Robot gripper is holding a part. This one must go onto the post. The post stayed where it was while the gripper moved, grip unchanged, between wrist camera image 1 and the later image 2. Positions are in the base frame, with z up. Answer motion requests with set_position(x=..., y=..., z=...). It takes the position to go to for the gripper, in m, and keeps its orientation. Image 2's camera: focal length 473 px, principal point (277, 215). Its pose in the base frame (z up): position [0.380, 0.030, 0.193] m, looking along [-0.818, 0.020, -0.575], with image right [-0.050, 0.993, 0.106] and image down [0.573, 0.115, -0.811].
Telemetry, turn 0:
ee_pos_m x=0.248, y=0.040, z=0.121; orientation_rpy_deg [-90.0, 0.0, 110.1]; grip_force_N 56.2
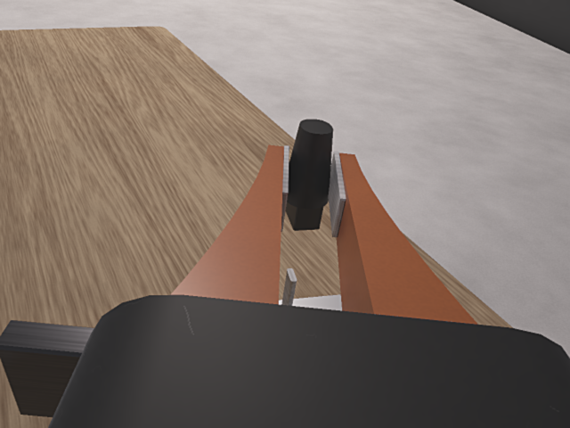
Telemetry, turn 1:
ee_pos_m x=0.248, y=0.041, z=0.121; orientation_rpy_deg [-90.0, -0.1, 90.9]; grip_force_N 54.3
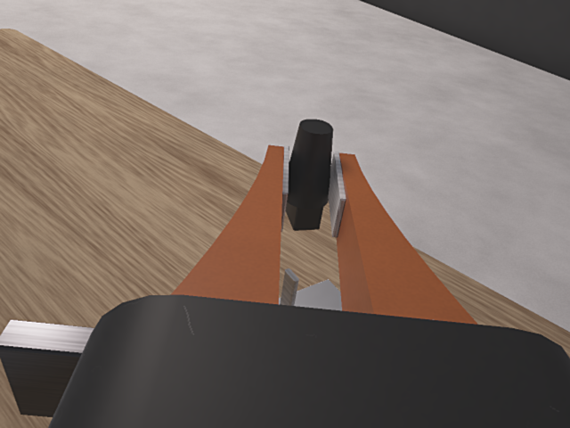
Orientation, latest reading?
[-90.0, -0.1, 90.9]
